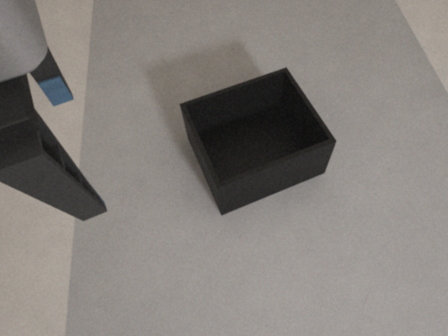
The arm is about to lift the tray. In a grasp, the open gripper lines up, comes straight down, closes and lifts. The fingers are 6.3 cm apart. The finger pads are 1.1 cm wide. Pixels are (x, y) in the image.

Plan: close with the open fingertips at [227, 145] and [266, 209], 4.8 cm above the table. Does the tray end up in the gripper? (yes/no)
yes
